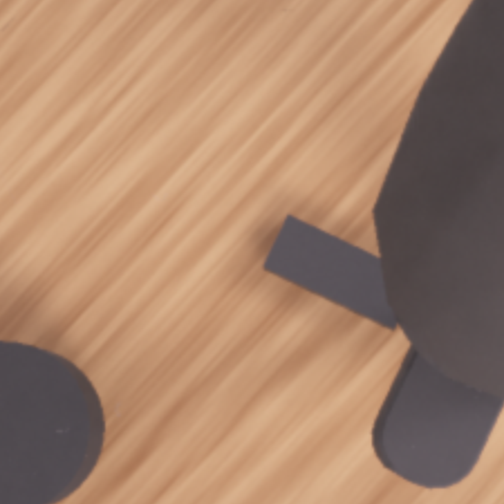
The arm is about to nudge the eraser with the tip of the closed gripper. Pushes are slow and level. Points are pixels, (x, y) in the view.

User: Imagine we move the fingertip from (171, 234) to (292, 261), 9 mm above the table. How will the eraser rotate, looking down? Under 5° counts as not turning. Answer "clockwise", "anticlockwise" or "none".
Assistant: none
